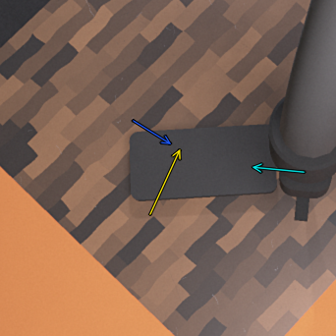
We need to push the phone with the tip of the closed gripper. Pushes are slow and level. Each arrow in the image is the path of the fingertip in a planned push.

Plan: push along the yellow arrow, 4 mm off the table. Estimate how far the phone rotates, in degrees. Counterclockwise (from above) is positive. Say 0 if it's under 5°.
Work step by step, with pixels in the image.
The push goes from [150, 214] to [179, 150].
In the image, it goes mostly up.
The center of mass is at [203, 162].
The push's line passes left of the center of mass.
Pushing up, left of the center of mass, turns it clockwise.
Answer: -33
